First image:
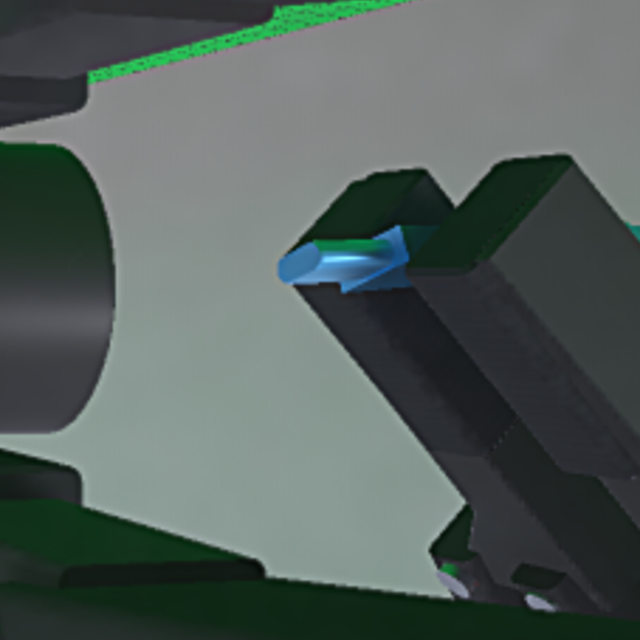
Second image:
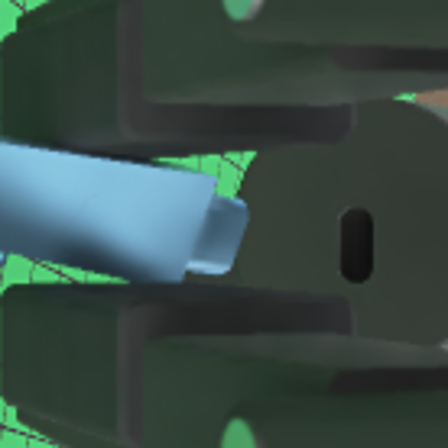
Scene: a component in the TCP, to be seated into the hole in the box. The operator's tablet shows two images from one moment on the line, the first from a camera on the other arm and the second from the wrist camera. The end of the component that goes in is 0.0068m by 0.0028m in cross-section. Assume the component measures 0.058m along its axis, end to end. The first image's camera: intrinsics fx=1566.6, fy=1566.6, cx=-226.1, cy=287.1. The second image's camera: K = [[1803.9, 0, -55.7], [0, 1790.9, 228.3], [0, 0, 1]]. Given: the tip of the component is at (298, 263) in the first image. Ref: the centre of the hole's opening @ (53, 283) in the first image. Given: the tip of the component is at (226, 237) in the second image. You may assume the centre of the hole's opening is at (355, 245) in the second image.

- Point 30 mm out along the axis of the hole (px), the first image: (332, 287)
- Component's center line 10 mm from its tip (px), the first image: (378, 259)
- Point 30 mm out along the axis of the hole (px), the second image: (238, 249)
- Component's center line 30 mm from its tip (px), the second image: (43, 201)
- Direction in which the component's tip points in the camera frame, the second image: [0.56, 0.09, 0.82]
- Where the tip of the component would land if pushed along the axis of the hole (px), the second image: (331, 234)
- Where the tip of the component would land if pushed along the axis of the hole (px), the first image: (48, 258)

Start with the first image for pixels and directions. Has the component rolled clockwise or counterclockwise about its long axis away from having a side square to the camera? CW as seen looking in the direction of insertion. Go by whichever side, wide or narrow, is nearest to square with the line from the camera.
Clockwise

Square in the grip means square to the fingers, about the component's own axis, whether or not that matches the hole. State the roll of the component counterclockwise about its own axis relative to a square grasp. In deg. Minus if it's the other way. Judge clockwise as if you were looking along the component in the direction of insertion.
-19

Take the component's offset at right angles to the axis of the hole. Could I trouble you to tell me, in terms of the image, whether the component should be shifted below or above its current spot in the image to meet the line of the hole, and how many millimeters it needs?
Below, 2.3 mm

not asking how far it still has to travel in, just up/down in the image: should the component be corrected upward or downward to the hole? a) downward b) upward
a

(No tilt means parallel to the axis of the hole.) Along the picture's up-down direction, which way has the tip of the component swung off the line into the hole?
Downward

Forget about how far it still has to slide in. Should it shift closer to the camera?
Yes

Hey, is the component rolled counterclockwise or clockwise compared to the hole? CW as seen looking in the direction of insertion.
Clockwise

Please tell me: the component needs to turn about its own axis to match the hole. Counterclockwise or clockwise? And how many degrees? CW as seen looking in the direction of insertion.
Counterclockwise, 19 degrees

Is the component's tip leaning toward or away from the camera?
It's leaning toward the camera.

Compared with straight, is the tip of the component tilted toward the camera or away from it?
The tip is tilted 5° toward the camera.
